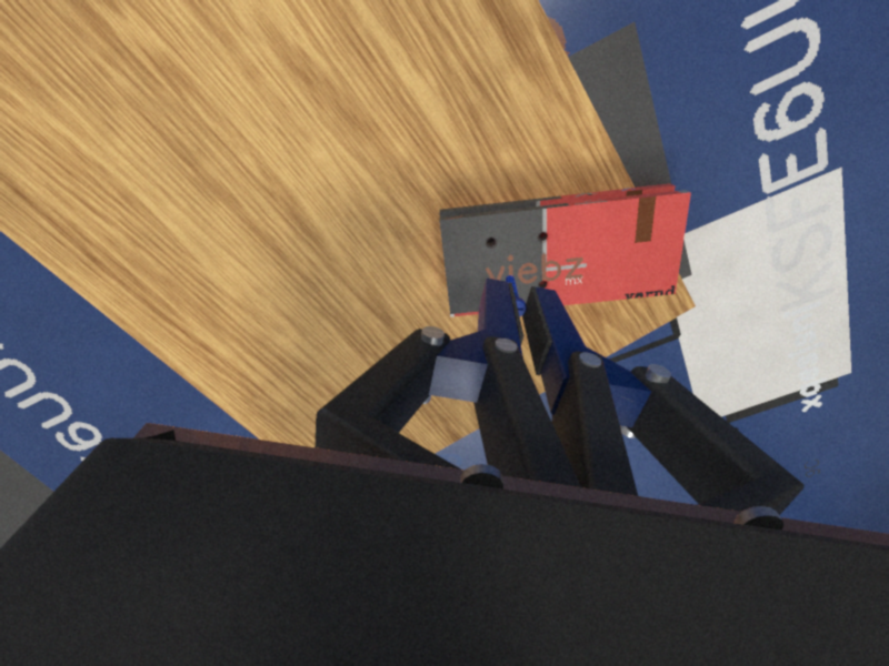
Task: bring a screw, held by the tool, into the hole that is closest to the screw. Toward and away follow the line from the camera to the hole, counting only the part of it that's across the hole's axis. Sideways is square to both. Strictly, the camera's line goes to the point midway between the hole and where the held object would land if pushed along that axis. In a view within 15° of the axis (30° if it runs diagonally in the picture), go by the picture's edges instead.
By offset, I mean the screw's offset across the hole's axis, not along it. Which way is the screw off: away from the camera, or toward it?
away

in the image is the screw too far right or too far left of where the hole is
too far right

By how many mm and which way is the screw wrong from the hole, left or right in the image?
1.8 mm right
